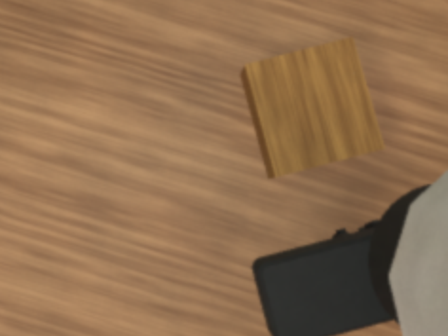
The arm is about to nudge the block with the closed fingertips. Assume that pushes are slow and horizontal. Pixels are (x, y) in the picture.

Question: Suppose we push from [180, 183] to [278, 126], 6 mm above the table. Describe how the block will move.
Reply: It slides along with almost no turn.
